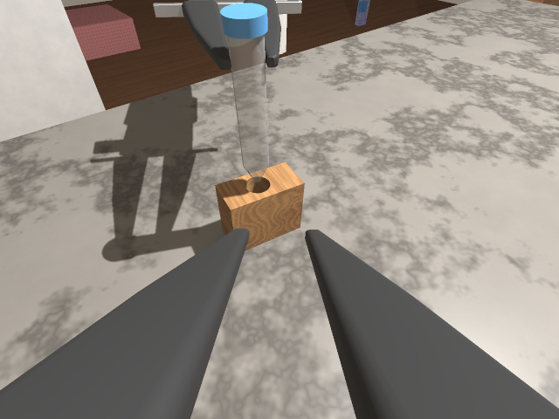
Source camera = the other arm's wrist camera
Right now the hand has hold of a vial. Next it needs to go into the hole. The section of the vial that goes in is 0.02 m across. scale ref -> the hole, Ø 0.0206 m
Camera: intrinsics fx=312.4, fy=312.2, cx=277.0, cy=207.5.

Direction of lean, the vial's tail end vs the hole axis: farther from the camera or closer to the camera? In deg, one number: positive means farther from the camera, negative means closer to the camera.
-4
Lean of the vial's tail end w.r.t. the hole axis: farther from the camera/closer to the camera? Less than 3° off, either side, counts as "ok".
Closer
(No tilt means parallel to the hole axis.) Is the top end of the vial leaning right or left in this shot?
Left.
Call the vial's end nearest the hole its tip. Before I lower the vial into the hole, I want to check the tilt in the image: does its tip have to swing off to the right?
No
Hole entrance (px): [257, 184]
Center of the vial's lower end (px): [257, 180]
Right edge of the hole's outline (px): [270, 184]
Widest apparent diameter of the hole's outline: 25 px
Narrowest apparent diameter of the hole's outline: 16 px
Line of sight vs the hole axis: 49°
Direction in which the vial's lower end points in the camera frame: [0.01, 0.65, 0.76]
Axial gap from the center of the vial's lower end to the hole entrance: 4.9 mm
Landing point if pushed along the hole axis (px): [257, 184]
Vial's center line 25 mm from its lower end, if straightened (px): [256, 154]
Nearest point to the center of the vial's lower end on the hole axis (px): [257, 180]
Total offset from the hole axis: 0.2 mm
